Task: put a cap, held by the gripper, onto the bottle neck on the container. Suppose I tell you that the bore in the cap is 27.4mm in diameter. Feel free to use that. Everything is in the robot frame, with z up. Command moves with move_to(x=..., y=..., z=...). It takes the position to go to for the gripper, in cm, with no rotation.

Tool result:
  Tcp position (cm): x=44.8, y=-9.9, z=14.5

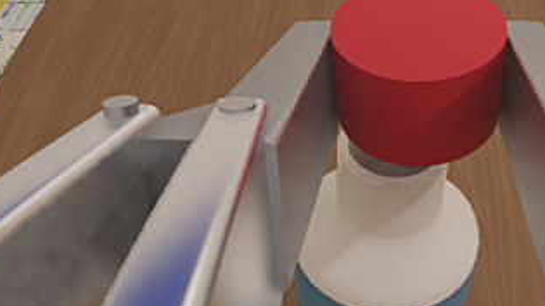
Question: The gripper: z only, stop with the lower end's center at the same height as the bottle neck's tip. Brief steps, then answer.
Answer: Now at x=44.8, y=-9.9, z=14.5
Move by x=0.0, y=0.0, z=-2.2
x: 44.8 + 0.0 = 44.8
y: -9.9 + 0.0 = -9.9
z: 14.5 - 2.2 = 12.3
Answer: move_to(x=44.8, y=-9.9, z=12.3)
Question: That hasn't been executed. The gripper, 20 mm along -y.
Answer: move_to(x=44.8, y=-11.9, z=14.5)
